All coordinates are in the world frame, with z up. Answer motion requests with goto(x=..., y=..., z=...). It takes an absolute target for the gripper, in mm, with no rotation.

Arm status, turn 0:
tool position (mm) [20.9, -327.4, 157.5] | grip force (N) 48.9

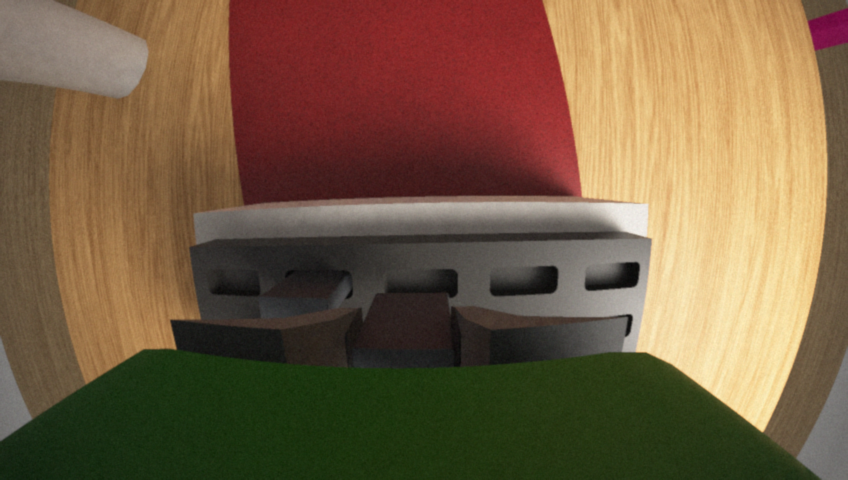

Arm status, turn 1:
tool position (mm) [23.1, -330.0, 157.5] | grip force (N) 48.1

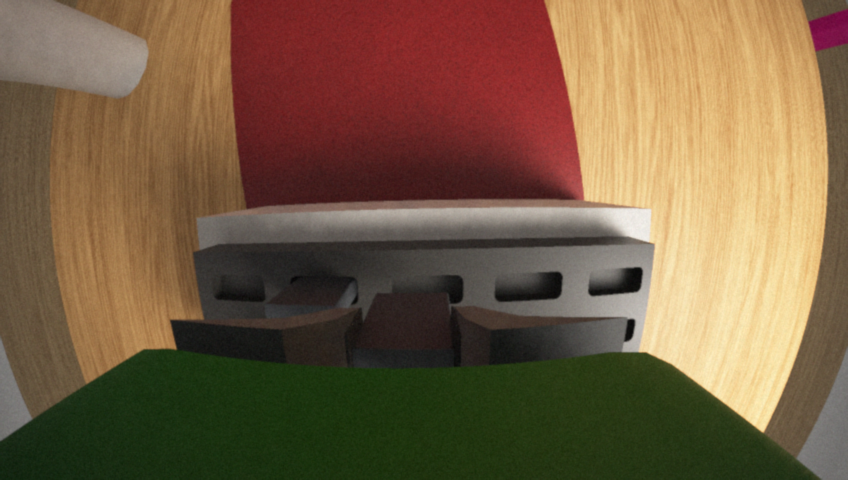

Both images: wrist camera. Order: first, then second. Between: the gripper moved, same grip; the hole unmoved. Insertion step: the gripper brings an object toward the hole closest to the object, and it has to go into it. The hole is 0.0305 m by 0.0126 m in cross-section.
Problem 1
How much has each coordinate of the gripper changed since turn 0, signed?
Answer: [2.2, -2.6, 0.0]

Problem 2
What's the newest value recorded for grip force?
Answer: 48.1 N

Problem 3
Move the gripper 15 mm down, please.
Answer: goto(x=23.1, y=-330.0, z=142.5)
